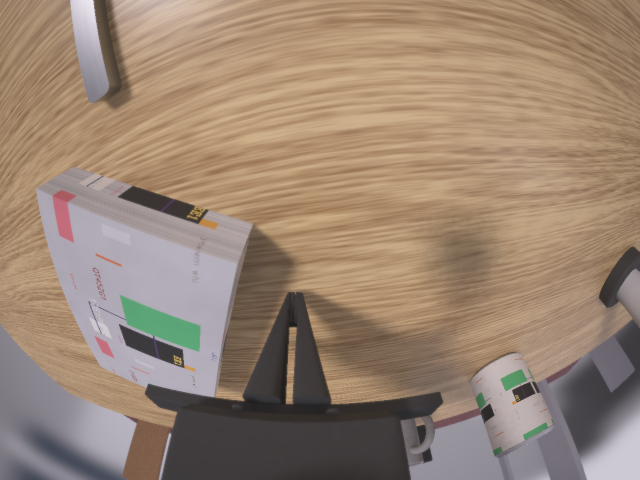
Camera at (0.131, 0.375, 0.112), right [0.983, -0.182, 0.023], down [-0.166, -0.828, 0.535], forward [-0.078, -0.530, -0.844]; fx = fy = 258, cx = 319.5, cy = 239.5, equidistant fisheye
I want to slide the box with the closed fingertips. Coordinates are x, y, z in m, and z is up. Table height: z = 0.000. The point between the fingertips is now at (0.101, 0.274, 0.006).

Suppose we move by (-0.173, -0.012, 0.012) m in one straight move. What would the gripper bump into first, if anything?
The box

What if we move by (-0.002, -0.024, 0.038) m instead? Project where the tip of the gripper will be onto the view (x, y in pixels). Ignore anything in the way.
(299, 373)

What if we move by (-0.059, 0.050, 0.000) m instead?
(169, 240)

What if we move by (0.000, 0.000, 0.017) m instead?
(293, 316)
